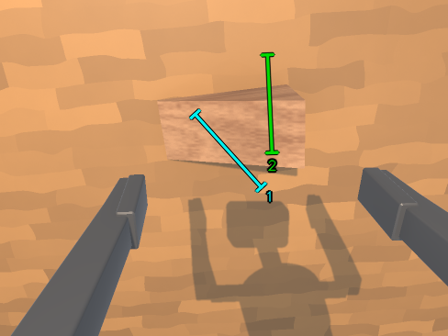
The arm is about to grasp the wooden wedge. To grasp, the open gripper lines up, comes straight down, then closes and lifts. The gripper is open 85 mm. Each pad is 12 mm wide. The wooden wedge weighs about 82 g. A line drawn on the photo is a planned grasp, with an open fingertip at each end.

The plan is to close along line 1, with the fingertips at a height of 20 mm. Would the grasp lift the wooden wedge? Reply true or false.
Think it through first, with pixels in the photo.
Open fingertips: (195, 114) and (261, 187)
Way in: clear.
The fingers overlap it by 11 mm from their tips.
They meet a corner or a slope.
That's too steep for friction to hold.
Answer: false
